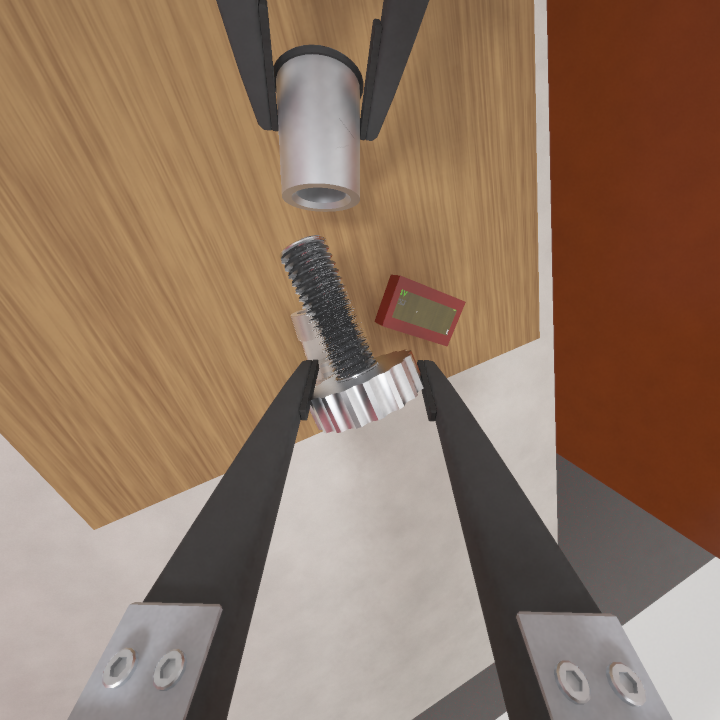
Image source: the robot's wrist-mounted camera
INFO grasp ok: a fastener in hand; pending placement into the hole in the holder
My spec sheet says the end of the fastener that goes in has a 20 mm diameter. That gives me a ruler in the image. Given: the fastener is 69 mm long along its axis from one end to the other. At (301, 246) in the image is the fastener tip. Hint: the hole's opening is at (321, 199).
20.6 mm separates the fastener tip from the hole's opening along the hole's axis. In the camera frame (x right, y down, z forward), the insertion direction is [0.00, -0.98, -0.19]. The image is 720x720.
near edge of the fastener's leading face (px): (299, 239)
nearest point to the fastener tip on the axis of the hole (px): (323, 251)
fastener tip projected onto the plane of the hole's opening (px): (299, 189)
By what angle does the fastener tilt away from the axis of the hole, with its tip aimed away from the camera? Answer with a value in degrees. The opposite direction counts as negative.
7
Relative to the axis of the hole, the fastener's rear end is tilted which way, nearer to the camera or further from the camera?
nearer
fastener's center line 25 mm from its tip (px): (328, 306)
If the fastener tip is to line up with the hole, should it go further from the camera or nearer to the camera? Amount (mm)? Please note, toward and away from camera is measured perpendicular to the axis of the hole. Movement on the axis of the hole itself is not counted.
9.5 mm further
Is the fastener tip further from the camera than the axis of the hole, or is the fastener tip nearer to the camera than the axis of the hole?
nearer
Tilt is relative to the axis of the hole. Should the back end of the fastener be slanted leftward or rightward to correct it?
It should be slanted leftward.
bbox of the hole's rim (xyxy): [296, 189, 346, 207]
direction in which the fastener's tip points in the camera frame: [-0.40, -0.91, -0.13]
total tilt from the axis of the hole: 23°
